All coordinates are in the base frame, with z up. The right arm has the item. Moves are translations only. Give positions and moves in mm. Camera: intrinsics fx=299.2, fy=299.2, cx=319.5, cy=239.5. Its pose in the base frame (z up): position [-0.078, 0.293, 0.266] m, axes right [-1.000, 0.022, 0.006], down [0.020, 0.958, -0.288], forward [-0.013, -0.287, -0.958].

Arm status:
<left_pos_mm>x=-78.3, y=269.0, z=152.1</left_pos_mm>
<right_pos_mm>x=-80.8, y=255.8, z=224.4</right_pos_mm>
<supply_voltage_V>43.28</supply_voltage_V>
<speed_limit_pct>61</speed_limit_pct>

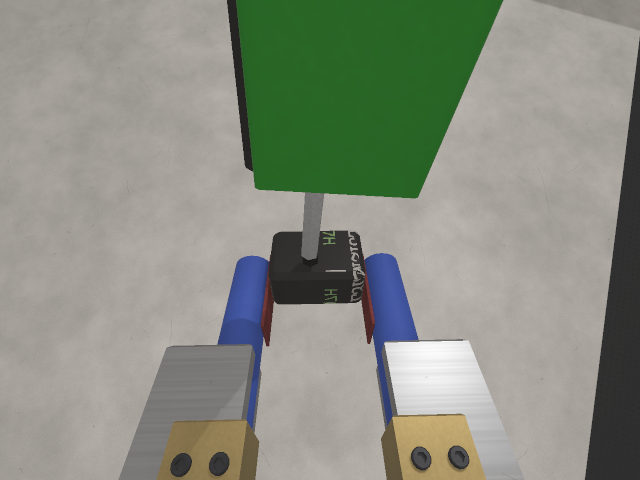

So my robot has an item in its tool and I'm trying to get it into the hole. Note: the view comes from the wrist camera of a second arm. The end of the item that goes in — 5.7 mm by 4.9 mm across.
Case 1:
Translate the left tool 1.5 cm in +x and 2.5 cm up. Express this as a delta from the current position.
x=15.0, y=0.0, z=25.0

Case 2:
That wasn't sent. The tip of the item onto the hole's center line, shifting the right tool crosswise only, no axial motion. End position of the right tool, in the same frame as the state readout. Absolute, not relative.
x=-81.0, y=254.7, z=223.8
